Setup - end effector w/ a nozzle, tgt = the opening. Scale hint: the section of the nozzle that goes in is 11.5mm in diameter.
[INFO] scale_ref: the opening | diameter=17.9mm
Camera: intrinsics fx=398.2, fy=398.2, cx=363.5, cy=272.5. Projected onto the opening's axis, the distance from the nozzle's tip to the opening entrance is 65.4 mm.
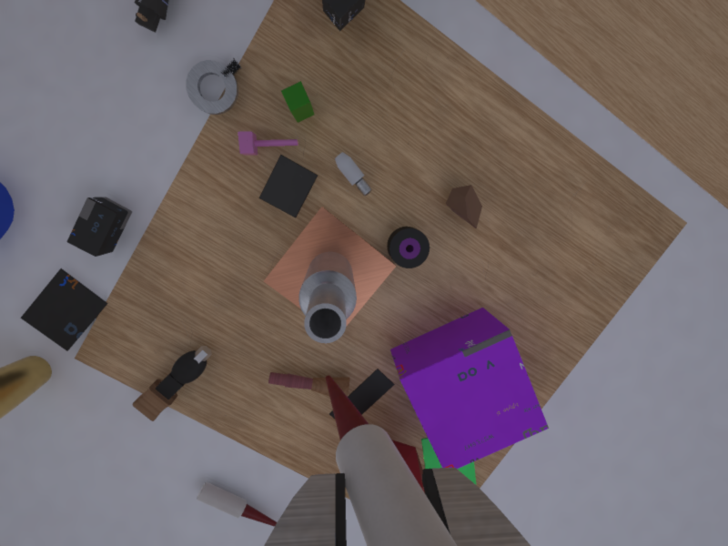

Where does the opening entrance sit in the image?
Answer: (325, 323)
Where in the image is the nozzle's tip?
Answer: (328, 377)
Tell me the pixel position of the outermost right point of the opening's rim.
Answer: (341, 324)
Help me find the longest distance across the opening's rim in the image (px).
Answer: 32 px
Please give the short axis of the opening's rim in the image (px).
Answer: 30 px
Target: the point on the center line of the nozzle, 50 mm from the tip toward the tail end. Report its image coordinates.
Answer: (365, 455)
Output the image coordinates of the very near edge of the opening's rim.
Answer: (326, 308)
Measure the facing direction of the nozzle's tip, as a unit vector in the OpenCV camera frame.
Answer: [-0.30, -0.19, 0.94]
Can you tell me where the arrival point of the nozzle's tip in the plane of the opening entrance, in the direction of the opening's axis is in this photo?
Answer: (331, 323)
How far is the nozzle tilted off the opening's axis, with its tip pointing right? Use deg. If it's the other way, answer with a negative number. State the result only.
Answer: -13
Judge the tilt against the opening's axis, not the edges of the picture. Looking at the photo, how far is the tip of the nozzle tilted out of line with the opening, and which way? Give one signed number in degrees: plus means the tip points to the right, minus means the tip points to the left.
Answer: -13°
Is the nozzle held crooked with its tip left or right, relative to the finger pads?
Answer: Left
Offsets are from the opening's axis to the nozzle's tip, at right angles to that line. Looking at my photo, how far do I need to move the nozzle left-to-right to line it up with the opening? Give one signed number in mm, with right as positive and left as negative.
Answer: -3 mm
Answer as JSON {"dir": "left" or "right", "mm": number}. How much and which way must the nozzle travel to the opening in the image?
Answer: {"dir": "left", "mm": 3}
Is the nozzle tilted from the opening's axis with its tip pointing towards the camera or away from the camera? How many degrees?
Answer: Away, 2 degrees
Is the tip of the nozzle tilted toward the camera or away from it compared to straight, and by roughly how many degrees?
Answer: Away from the camera, 2°
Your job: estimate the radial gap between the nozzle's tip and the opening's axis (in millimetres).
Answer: 3 mm
